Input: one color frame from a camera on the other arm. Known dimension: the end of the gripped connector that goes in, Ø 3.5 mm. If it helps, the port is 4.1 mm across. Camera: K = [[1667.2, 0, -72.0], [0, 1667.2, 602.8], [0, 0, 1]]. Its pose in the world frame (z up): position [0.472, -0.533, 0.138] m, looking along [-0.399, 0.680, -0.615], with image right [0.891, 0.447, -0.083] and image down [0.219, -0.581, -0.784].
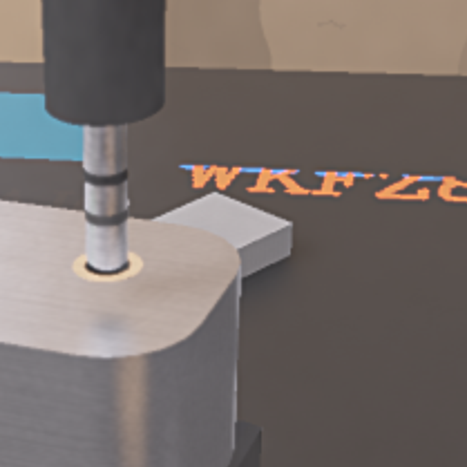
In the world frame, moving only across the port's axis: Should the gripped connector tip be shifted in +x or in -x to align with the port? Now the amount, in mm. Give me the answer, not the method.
-x, 2 mm
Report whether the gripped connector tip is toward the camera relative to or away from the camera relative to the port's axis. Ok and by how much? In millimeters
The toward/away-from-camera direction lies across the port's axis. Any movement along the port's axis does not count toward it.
toward, 5 mm
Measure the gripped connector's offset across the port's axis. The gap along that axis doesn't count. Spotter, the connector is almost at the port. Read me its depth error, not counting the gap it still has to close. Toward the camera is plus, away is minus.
+5 mm
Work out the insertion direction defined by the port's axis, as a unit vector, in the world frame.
[0.00, 0.00, -1.00]
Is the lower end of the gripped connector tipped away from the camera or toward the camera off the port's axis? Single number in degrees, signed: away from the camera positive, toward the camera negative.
0
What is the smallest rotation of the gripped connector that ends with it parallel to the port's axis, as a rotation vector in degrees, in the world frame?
[0, 0, 0]
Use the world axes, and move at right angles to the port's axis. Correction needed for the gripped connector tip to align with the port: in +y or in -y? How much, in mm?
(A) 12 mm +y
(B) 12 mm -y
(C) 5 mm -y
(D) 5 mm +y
D
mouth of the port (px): [107, 265]
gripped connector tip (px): [107, 263]
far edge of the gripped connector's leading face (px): [107, 256]
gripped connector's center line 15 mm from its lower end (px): [104, 90]
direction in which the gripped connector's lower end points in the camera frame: [0.08, 0.78, 0.62]
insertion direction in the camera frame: [0.08, 0.78, 0.62]
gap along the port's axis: 3 mm
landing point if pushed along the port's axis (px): [108, 293]
